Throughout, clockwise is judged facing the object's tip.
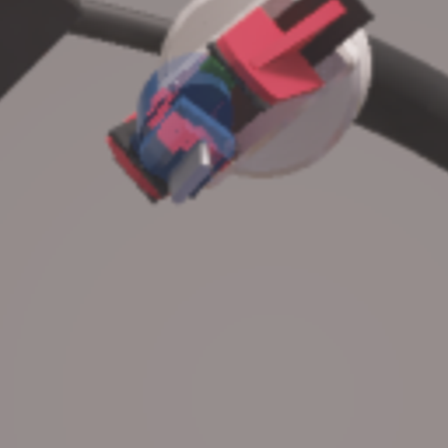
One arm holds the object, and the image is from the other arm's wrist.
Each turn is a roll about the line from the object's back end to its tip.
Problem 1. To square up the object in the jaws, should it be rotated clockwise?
yes

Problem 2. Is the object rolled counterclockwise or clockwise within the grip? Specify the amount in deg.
8° counterclockwise
